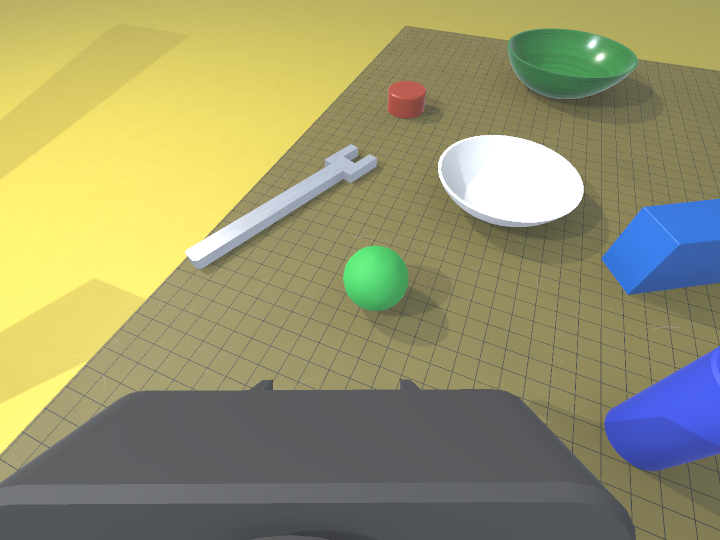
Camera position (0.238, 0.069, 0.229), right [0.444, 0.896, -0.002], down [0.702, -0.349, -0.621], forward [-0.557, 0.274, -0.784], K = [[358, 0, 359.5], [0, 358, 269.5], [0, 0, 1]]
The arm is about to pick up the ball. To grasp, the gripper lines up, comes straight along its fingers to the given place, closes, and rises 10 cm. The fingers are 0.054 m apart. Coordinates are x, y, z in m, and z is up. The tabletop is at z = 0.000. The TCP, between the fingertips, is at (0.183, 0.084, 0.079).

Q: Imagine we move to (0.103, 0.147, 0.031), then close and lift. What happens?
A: It's held firmly, and lifts cleanly.

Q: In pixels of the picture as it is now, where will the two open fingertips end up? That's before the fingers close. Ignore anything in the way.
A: (337, 271) and (413, 271)

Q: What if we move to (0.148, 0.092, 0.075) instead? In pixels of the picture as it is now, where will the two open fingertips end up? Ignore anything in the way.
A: (267, 320) and (376, 319)

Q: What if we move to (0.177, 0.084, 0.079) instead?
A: (268, 373) and (392, 372)

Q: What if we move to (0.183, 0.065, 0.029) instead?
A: (256, 437) and (360, 436)

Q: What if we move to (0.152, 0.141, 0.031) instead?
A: (360, 330) and (447, 330)
